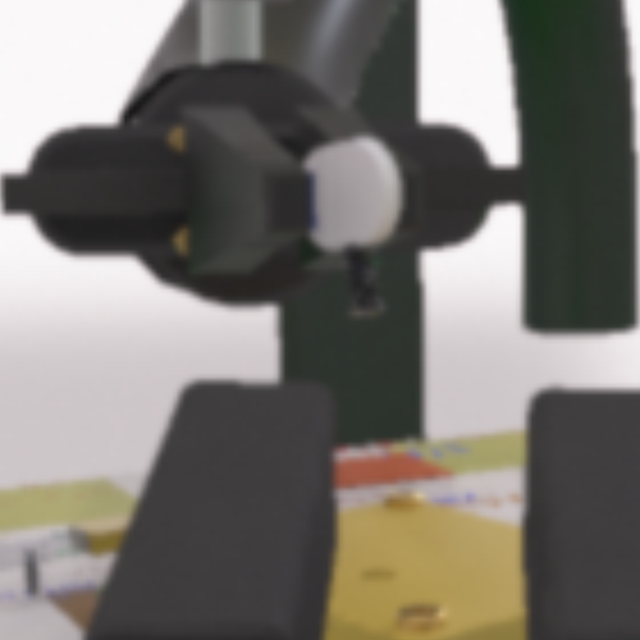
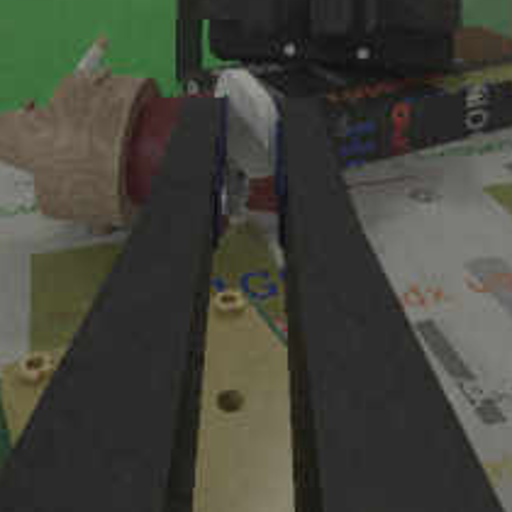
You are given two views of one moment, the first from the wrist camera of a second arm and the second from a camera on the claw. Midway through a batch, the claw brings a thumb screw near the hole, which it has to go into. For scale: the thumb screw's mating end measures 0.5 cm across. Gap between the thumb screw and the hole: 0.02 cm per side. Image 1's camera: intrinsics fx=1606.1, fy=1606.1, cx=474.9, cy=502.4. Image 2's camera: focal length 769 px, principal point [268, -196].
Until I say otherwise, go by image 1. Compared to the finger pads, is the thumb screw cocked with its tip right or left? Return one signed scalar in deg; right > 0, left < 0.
6
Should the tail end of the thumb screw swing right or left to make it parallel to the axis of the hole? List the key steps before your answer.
Tip at [366, 313]
20 mm back along its center line: [346, 177]
If it were straight, that would be at [363, 175]
The difference has a component of 17.3 px left
At about 6.89 px/mm, that's 17.3 / 6.89 = 2.5 mm
Its tail end leans asin(2.5 / 20) = 7° that way, so its tip points right
Answer: right
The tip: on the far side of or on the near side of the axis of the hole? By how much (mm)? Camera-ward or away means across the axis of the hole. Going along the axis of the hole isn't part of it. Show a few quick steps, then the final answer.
Image 1: tip at [366, 313], hole at [377, 574]
Image 2: tip at [234, 209], hole at [230, 400]
Let g be the gap along the axis, d the offset away from image 1's camera, and s the offset to the right in image 1
s ≈ -0.8 mm
In image 1 it looks 38.6 mm out along the axis: 0.96 g + 0.27 d = 38.6
In image 2 it looks 27.8 mm out along the axis: 0.79 g - 0.61 d + 0.11 s = 27.8
Solving: g = 38.9 mm, d = 4.7 mm
Answer: 4.7 mm to the far side
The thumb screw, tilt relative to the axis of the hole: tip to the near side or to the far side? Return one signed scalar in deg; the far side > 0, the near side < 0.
-7
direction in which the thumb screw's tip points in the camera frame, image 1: [0.14, 0.98, 0.12]
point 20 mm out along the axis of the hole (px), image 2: [232, 295]
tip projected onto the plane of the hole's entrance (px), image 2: [230, 419]
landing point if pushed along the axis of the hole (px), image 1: [372, 567]
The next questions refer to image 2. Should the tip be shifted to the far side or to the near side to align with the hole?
far side
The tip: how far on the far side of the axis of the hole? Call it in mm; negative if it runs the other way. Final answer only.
-4.4
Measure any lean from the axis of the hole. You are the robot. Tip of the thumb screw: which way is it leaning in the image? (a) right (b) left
b
